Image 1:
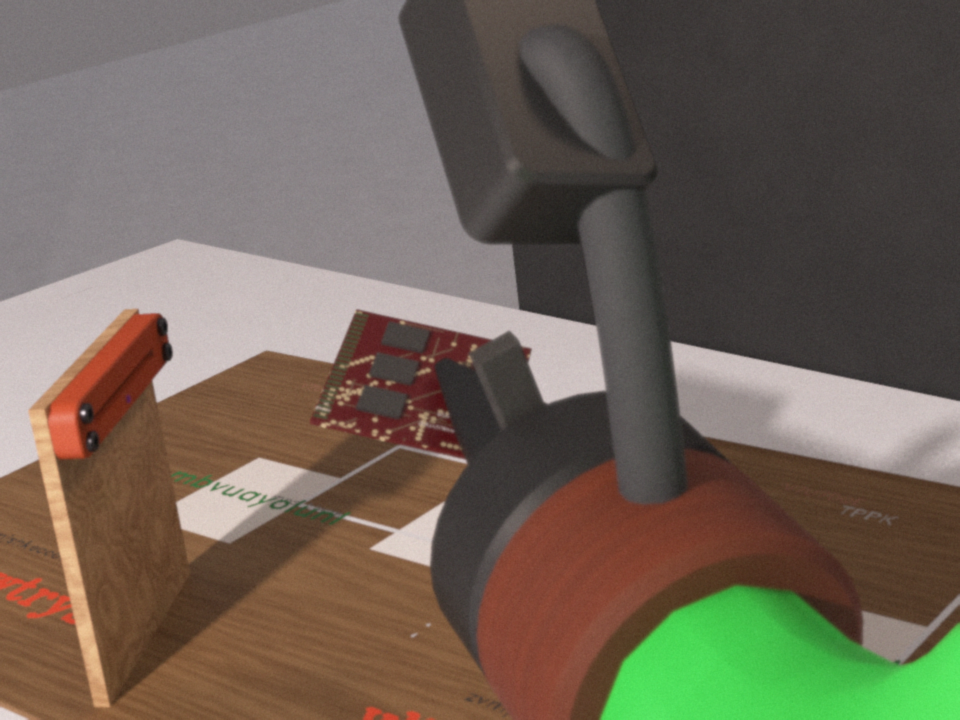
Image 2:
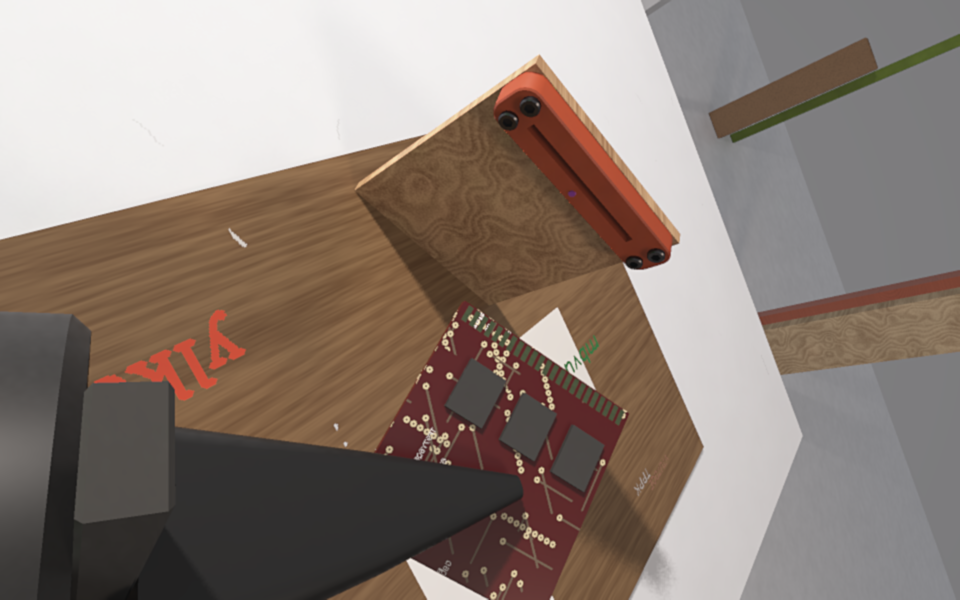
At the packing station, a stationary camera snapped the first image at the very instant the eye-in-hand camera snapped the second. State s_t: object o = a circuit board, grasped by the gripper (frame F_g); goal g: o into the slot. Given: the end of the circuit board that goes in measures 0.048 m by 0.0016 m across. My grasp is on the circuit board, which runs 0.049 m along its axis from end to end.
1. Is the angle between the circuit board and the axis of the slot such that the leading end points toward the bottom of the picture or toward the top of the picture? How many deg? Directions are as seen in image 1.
Up, 16.0 degrees
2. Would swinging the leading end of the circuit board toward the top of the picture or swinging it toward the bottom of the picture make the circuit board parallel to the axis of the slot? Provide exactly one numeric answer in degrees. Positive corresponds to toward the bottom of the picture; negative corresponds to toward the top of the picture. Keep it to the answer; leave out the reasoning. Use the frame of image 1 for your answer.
16.0
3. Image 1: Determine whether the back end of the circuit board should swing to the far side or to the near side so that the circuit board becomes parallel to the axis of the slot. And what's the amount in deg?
Near side, 5.9 degrees
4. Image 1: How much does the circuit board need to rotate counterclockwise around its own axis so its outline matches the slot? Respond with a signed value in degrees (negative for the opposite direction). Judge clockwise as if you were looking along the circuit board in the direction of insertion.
-15.9
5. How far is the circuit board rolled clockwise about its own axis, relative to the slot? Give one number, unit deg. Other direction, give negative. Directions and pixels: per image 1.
-15.9
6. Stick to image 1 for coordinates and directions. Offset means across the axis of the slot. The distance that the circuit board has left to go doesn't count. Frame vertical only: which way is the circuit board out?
Toward the top
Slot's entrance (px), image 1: (124, 384)
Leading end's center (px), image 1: (333, 364)
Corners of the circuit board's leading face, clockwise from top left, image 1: (355, 309), (355, 314), (310, 422), (310, 418)
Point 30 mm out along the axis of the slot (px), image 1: (232, 378)
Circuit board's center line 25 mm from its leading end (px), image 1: (426, 385)
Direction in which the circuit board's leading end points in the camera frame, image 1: [-0.97, -0.22, 0.07]
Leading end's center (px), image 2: (549, 359)
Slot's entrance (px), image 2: (583, 187)
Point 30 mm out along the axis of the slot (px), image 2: (563, 267)
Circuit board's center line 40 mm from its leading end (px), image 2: (464, 529)
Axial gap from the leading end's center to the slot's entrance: 57.9 mm
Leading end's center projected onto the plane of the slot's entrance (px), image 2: (591, 186)
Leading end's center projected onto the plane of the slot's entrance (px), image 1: (124, 376)
